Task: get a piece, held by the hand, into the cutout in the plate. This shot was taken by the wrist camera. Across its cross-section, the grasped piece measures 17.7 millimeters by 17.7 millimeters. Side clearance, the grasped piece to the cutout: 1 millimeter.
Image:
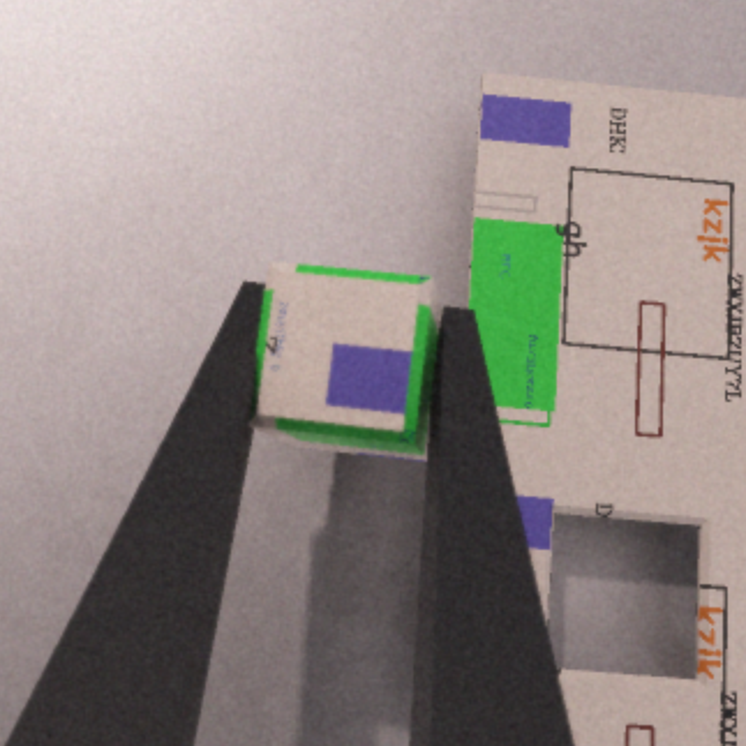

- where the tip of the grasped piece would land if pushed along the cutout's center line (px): (371, 390)
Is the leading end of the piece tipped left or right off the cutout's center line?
right
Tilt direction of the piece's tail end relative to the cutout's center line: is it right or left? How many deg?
left, 11°
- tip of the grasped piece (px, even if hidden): (372, 388)
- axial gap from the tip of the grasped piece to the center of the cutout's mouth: 0.19 cm
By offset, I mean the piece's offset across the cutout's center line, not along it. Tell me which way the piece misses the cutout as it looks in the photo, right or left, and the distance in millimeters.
Left, 33.0 millimeters
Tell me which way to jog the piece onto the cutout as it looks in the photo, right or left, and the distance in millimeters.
Right, 33.0 millimeters
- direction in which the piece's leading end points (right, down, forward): [0.13, 0.18, 0.97]
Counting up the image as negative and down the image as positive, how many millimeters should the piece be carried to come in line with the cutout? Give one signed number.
+26.6 mm
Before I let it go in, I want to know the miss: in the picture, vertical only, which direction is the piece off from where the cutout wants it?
Up
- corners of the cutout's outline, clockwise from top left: (555, 512), (703, 525), (700, 680), (548, 668)
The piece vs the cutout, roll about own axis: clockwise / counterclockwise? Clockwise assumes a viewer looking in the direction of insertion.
clockwise
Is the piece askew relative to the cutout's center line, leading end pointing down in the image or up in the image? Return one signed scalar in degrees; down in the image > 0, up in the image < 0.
-1
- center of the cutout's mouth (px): (626, 595)
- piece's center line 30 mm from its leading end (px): (343, 355)
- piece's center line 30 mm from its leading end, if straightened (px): (397, 349)
